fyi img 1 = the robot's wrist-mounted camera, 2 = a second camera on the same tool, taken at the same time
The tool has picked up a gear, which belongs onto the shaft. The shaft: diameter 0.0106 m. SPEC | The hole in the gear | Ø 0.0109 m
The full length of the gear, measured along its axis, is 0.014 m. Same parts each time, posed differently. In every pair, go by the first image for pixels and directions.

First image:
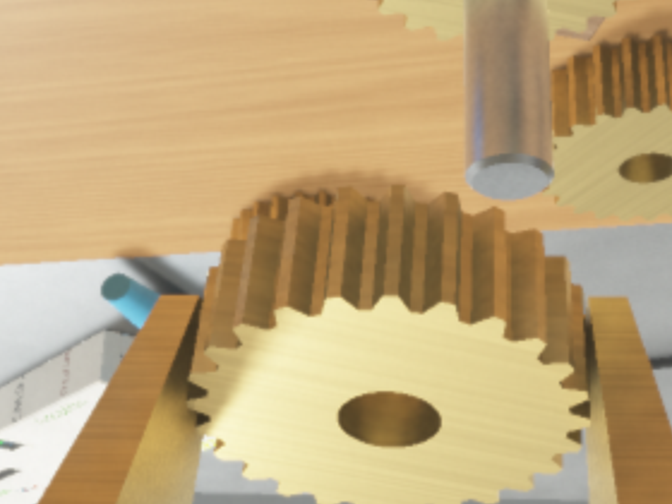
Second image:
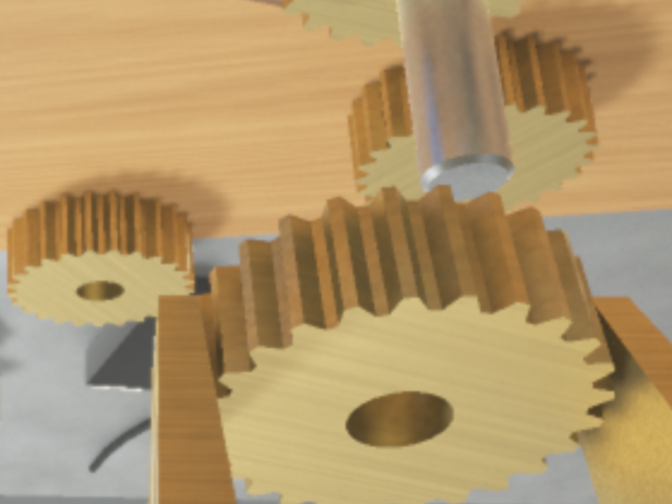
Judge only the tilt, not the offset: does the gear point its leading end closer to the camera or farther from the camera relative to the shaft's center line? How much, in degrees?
Farther, 14.7°

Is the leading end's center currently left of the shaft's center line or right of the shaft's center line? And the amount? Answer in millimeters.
Left, 13 mm

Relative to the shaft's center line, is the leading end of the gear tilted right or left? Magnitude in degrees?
Right, 1.7°

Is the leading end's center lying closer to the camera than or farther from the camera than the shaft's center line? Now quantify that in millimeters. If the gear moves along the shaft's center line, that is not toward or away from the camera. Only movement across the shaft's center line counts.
Closer, 3 mm
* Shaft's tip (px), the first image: x=509, y=182
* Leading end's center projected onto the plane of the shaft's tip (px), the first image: x=397, y=169

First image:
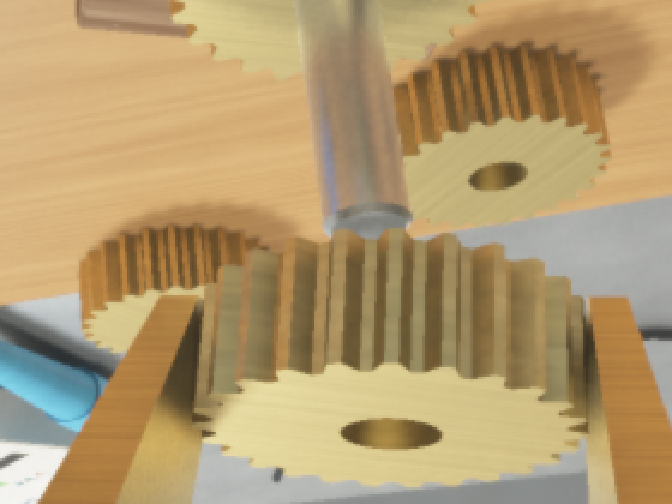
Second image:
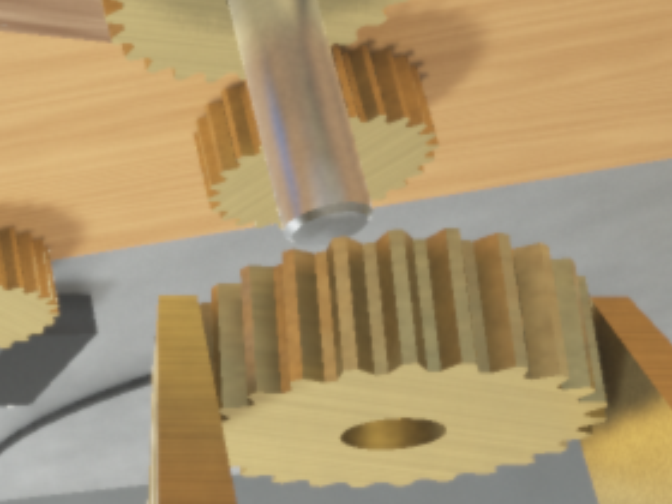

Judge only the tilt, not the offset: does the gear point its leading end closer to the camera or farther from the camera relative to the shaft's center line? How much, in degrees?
Farther, 2.6°

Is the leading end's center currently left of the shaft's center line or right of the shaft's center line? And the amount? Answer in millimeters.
Right, 2 mm

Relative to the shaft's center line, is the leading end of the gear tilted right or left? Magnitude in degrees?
Right, 9.3°

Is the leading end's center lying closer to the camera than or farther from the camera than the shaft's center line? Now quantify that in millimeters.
Closer, 5 mm
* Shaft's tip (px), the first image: x=369, y=229
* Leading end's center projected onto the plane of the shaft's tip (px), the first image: x=379, y=208

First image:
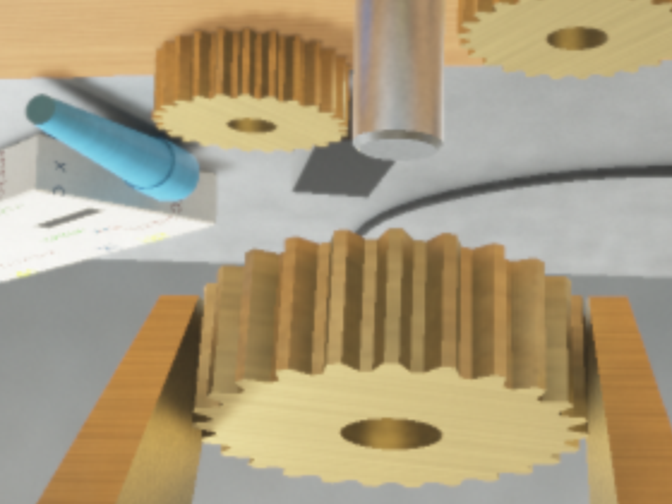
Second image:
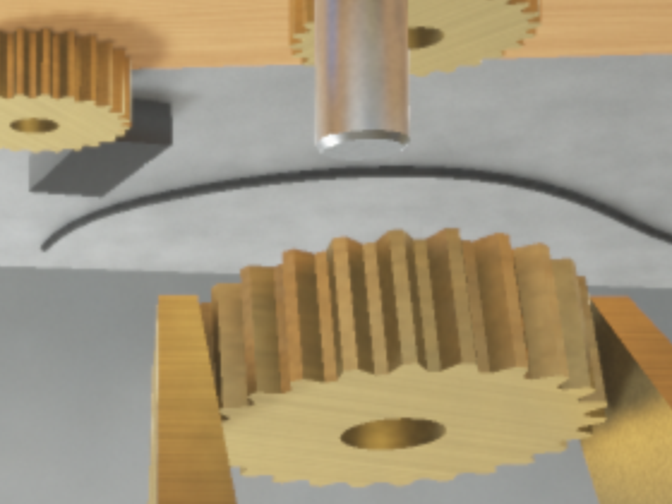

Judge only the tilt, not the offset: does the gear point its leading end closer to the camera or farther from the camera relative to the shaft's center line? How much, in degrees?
Farther, 15.4°

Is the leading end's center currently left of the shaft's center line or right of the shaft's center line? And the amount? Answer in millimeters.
0 mm

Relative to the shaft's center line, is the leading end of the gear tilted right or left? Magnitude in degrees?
Right, 1.0°

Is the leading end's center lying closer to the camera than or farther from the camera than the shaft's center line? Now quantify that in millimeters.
Closer, 5 mm
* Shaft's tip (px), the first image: x=397, y=149
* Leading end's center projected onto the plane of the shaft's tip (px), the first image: x=397, y=137

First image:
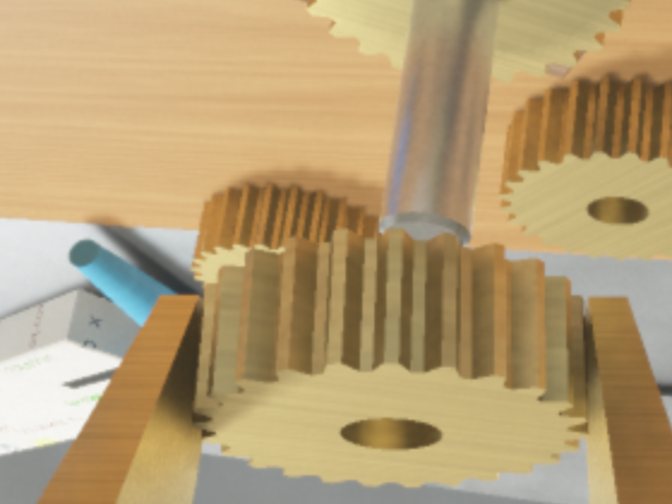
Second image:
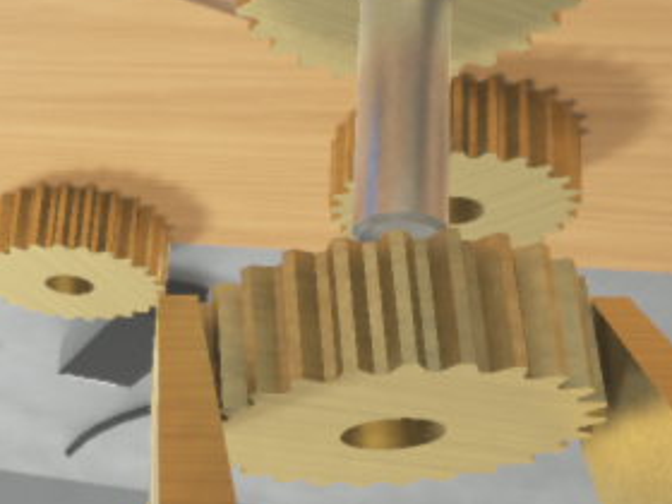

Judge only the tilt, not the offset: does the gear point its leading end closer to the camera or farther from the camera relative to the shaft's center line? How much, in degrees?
Farther, 3.3°

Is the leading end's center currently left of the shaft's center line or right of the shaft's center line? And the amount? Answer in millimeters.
Left, 2 mm

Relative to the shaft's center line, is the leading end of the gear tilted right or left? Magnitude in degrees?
Left, 5.7°

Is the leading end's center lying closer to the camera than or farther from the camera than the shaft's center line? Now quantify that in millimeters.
0 mm
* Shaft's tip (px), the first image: x=424, y=239
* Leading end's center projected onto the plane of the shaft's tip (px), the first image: x=406, y=235

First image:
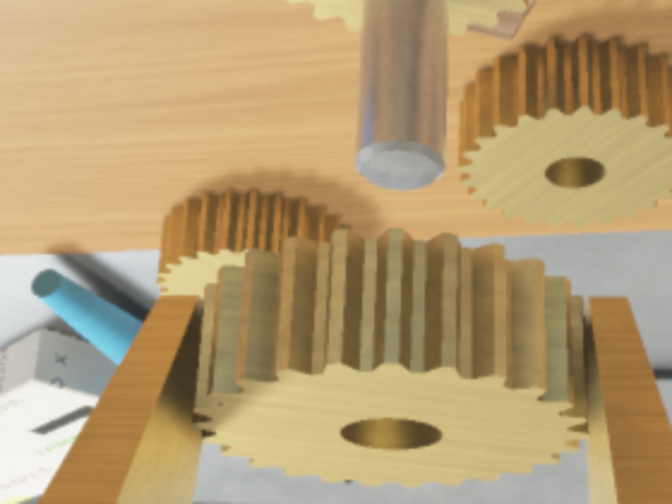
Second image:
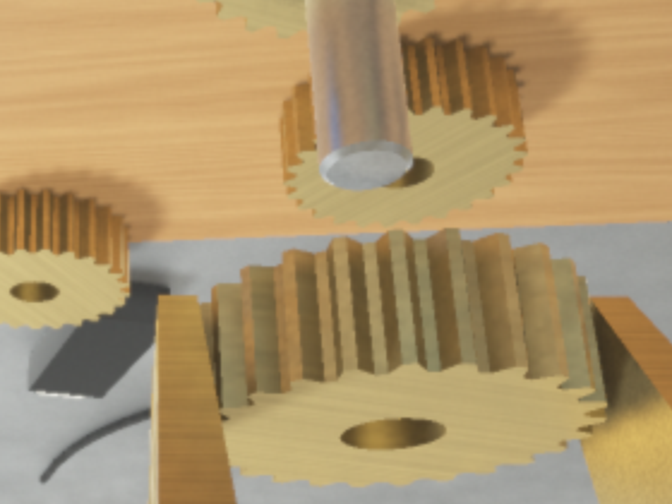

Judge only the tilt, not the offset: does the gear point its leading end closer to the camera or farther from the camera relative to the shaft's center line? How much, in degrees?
0.0°

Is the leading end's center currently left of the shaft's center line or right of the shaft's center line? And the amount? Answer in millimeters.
0 mm

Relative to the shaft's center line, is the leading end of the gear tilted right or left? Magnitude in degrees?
0.0°

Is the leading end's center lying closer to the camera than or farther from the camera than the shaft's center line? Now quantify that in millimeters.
0 mm
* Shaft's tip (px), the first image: x=400, y=171
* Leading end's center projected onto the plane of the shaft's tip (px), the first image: x=400, y=171
